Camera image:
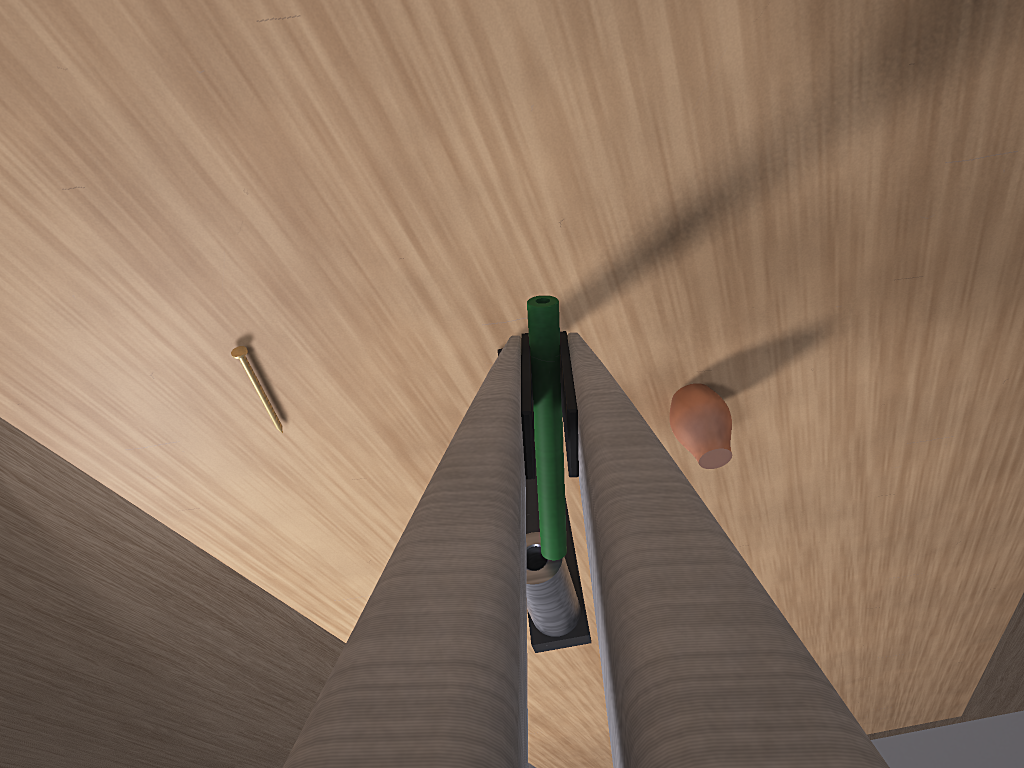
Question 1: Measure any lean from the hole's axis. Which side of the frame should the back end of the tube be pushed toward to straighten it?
Left
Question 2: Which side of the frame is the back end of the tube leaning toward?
Right
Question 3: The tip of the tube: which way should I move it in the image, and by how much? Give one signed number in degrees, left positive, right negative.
-13°
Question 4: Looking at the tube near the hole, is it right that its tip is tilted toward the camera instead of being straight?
Yes
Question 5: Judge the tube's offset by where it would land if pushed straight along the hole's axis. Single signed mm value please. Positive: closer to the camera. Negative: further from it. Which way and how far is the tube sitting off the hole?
2.3
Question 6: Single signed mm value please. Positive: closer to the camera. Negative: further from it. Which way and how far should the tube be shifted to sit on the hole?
-2.3
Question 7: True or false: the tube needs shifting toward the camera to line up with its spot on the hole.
False
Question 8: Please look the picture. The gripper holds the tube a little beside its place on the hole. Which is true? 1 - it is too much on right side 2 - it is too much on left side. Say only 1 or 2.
1
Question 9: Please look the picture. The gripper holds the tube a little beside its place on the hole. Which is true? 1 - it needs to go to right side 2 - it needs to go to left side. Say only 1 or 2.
2
